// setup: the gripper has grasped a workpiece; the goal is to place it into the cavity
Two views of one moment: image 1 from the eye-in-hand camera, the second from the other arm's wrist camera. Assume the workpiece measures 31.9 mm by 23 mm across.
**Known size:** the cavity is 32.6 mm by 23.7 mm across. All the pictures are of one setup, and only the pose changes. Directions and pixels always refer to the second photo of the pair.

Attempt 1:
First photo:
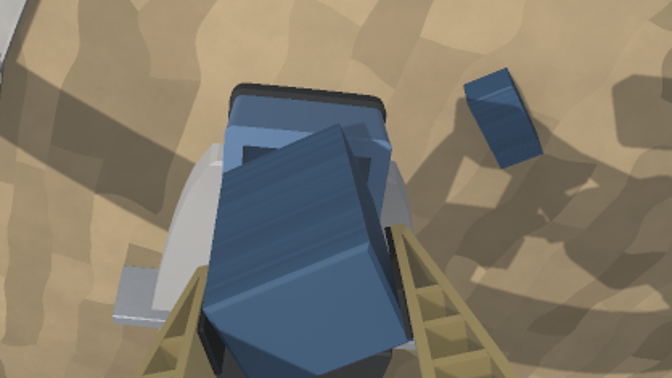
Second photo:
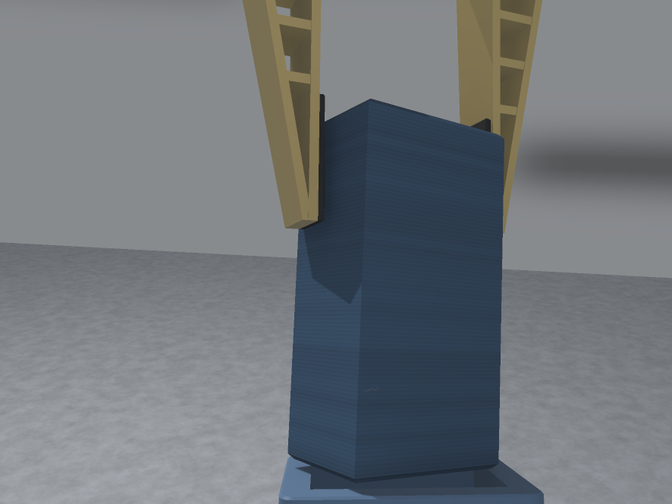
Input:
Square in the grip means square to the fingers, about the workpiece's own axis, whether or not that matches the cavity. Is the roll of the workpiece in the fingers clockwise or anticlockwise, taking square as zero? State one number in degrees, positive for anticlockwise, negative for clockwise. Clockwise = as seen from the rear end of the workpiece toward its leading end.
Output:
10.3
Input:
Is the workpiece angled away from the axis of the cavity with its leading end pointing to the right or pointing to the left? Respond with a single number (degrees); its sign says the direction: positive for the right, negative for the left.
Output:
-2.2
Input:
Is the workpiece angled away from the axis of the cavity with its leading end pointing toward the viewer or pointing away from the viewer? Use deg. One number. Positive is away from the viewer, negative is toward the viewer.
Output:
-0.9
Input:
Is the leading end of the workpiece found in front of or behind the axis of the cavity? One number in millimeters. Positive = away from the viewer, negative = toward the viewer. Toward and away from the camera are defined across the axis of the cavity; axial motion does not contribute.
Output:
2.7
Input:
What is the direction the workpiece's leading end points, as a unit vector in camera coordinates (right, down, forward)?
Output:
[-0.04, 0.99, -0.09]

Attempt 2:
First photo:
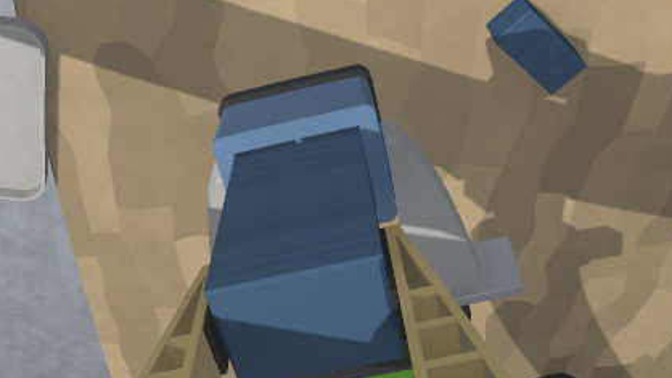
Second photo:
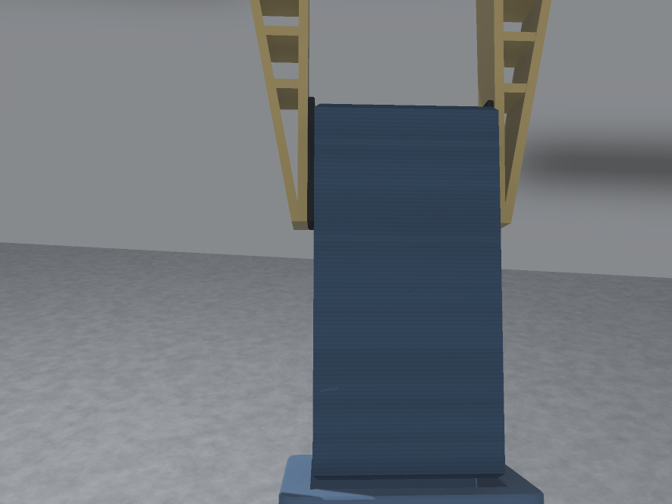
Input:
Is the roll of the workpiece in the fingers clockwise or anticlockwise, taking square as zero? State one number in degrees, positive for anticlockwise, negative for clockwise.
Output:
0.0
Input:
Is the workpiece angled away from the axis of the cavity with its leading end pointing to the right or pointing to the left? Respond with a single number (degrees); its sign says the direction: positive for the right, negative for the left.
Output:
0.0
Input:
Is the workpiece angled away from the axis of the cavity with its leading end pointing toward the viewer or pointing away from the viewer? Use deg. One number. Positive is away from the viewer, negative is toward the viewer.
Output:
0.0
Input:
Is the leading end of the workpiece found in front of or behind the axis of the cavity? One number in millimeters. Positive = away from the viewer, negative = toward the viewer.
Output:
0.0
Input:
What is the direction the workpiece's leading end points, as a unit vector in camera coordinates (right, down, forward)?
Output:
[0.00, 1.00, -0.08]
